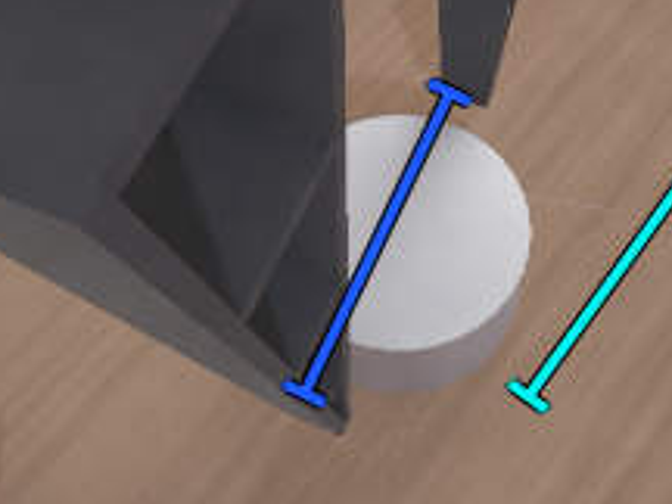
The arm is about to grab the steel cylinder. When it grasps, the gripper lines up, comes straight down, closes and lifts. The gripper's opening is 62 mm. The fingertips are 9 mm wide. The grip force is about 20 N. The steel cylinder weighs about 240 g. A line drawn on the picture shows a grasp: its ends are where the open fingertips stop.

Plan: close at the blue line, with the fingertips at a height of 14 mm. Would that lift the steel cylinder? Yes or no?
Yes
